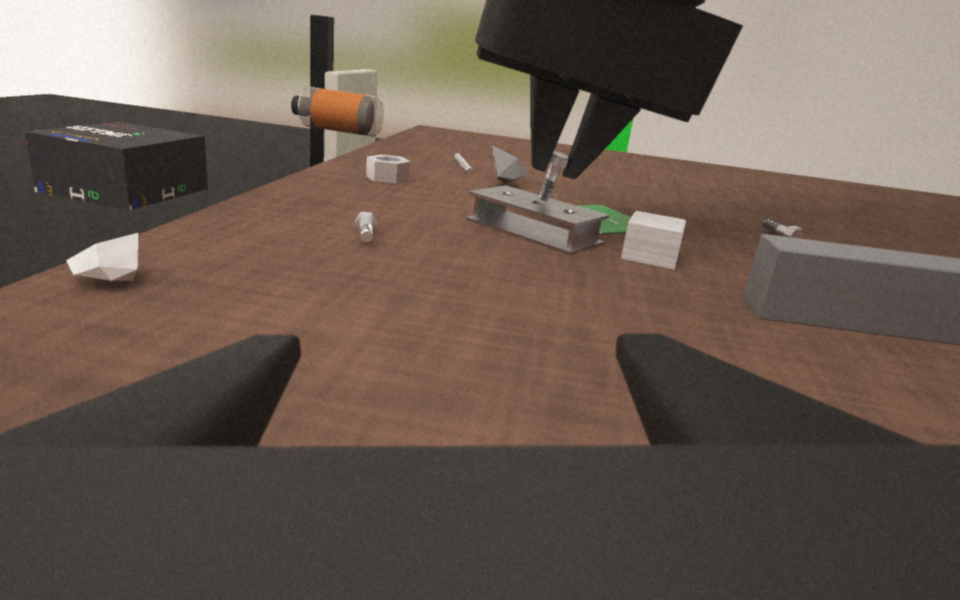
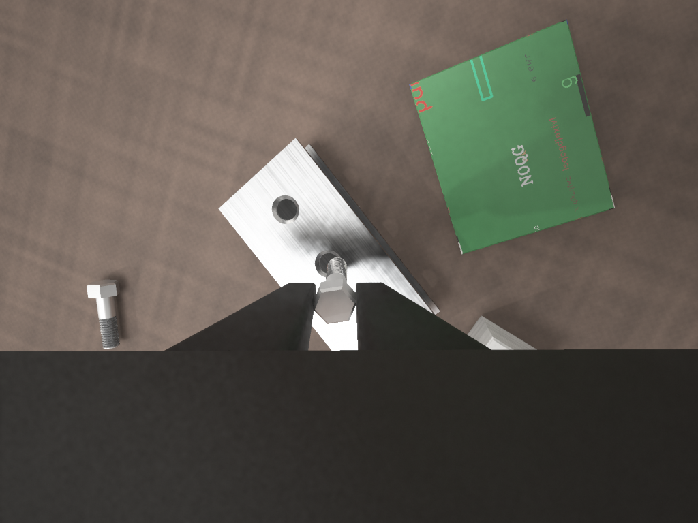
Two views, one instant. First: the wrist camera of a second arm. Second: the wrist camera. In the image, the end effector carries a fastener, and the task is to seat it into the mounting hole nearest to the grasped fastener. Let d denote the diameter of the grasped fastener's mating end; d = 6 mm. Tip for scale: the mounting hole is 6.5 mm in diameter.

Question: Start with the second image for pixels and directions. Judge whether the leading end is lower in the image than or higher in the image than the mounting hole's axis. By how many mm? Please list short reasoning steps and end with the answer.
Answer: Leading end at (337, 266), mounting hole at (328, 264)
Gap along the axis ≈ 1.8 mm
Pushed straight in, it lands at (338, 265)
Its miss has a component of 0.5 px toward the bottom of the picture
Scale that way ≈ 3.23 px/mm
Offset = 0.5 / 3.23 = 0.2 mm
So: lower, 0.2 mm

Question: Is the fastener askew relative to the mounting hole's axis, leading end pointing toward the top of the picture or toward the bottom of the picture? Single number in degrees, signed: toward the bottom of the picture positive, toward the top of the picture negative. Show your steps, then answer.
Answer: Leading end at (337, 266)
20 mm back along its center line: (335, 295)
If it were straight, that would be at (321, 281)
The difference has a component of 13.7 px toward the bottom of the picture
At about 3.9 px/mm, that's 13.7 / 3.9 = 3.5 mm
Its tail end leans asin(3.5 / 20) = 10° that way, so its leading end points toward the top of the picture
So: -10

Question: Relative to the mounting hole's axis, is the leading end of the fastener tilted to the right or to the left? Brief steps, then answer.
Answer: Leading end at (337, 266)
20 mm back along its center line: (335, 295)
If it were straight, that would be at (321, 281)
The difference has a component of 13.5 px to the right
At about 3.94 px/mm, that's 13.5 / 3.94 = 3.4 mm
Its tail end leans asin(3.4 / 20) = 10° that way, so its leading end points to the left
So: left
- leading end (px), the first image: (543, 199)
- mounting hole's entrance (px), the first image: (537, 202)
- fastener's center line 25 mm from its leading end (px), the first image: (559, 156)
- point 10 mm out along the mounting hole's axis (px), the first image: (539, 184)
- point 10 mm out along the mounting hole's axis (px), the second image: (320, 271)
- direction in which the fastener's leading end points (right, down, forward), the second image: [0.00, -0.35, 0.94]
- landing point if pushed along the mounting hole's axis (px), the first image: (542, 202)
